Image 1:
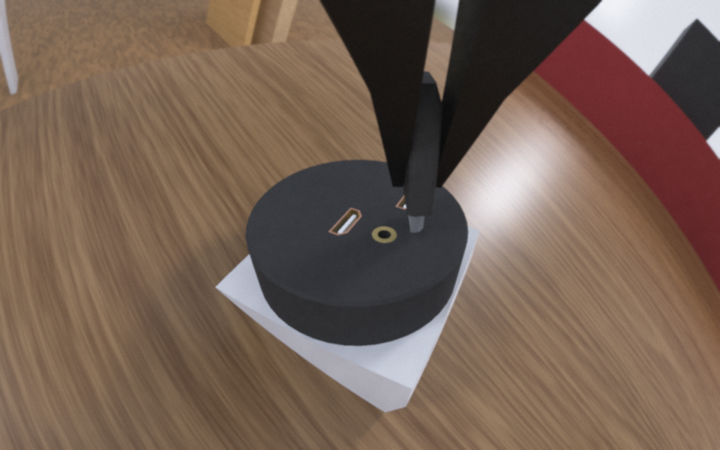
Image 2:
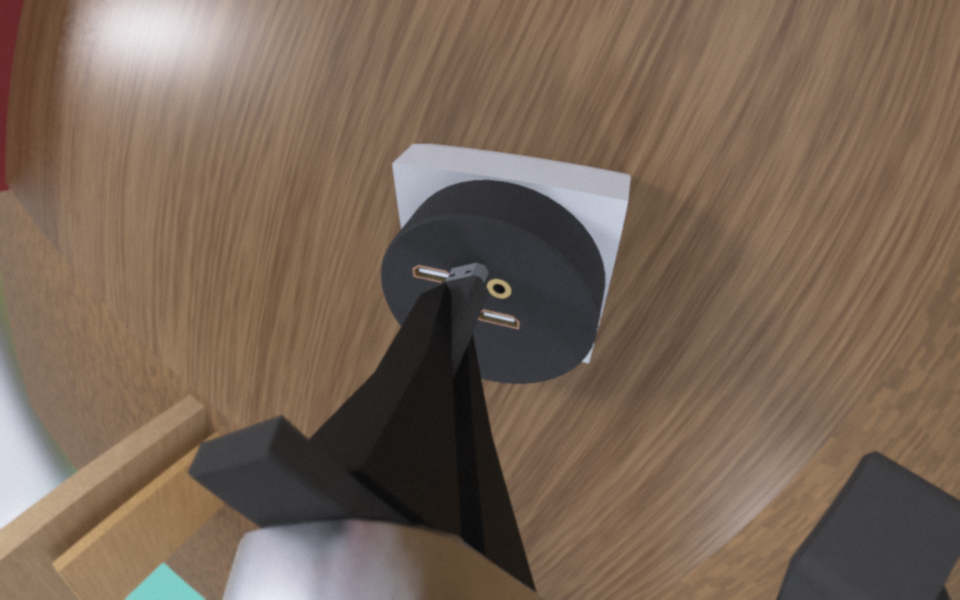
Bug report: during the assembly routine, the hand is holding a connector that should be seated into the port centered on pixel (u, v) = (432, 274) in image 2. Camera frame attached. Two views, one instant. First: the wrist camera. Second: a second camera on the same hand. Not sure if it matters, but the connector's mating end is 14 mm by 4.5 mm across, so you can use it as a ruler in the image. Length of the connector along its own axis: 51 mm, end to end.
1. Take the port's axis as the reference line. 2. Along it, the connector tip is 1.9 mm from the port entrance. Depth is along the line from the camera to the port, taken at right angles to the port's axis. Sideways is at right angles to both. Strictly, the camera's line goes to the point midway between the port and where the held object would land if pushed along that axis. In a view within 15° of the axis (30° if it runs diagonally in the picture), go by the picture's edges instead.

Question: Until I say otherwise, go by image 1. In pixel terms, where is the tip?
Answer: [415, 219]

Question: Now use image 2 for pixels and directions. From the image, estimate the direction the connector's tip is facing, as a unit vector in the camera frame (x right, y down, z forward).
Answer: [0.30, -0.69, 0.66]

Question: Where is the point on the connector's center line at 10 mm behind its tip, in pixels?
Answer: [457, 290]

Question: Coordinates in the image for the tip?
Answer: [467, 270]

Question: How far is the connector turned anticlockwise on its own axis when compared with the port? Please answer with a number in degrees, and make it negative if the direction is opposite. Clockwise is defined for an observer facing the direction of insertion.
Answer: 27.8

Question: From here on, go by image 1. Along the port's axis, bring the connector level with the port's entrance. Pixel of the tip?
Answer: [414, 223]

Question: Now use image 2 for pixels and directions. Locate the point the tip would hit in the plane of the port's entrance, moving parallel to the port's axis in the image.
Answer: [469, 266]

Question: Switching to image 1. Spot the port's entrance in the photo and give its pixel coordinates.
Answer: [410, 198]

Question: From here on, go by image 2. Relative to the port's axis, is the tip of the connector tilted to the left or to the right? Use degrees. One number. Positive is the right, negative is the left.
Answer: -1.7

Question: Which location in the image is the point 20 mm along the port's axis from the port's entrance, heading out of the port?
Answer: [408, 313]

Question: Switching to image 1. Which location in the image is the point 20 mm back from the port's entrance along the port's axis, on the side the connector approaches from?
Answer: [414, 153]

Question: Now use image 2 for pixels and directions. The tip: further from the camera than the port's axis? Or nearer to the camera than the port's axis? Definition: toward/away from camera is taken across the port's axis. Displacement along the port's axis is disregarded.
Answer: Nearer

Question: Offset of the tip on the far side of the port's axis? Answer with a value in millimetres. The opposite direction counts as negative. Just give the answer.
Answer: -12.3

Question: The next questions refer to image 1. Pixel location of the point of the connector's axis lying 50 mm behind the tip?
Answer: [423, 78]
